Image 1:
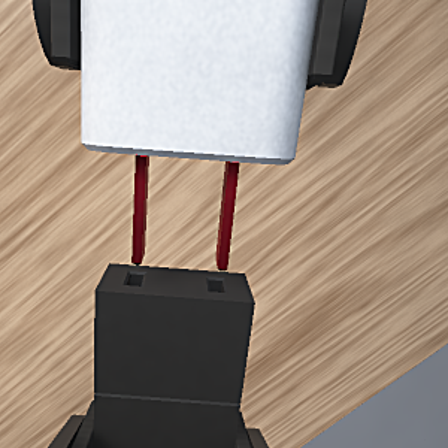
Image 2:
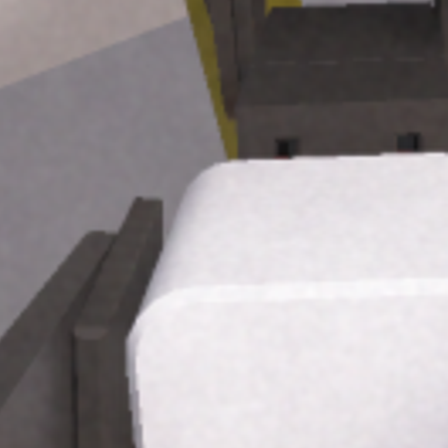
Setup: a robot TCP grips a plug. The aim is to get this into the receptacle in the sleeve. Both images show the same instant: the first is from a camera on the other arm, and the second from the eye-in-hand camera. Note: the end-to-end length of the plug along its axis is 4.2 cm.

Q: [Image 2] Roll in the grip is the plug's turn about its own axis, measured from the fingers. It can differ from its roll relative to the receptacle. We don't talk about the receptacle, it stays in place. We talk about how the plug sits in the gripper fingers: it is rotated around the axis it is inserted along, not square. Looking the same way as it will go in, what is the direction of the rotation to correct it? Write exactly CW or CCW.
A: CW
